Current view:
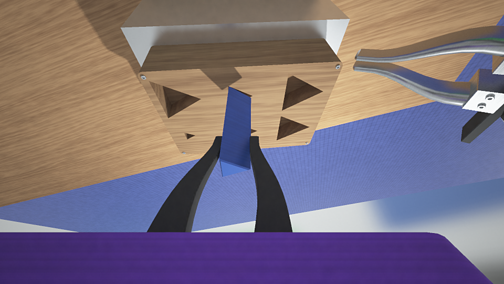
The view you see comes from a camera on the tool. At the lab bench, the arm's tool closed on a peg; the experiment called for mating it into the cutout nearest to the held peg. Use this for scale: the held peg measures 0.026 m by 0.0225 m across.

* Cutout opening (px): (236, 96)
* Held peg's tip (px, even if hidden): (236, 96)
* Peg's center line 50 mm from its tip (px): (233, 132)
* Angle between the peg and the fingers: 24°
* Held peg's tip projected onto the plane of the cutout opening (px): (236, 88)
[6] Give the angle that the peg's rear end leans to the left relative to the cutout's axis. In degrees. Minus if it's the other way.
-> 6
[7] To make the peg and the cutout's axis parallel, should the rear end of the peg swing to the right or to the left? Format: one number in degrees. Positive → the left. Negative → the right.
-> -6
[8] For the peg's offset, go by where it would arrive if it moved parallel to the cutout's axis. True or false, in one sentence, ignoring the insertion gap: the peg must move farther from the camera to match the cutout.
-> True, it must move farther from the camera.
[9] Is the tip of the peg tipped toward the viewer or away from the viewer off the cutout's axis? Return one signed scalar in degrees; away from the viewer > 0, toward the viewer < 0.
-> 2
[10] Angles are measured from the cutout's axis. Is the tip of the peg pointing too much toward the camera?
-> No
